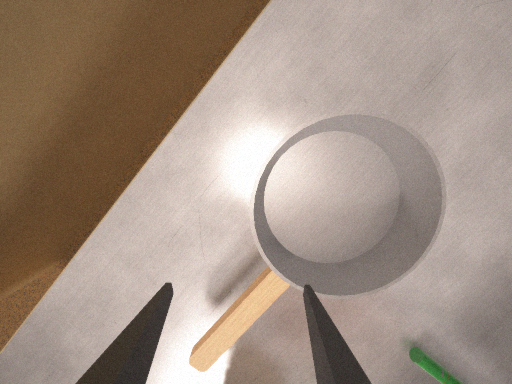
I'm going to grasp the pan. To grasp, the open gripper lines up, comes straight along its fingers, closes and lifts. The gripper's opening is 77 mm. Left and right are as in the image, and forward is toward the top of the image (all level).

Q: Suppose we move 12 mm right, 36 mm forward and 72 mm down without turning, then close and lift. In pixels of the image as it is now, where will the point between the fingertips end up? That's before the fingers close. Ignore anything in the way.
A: (258, 199)

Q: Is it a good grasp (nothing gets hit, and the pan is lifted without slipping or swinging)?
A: No

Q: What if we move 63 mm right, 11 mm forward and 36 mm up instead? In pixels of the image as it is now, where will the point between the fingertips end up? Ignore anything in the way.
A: (381, 319)

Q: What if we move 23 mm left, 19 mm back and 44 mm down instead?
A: (213, 275)
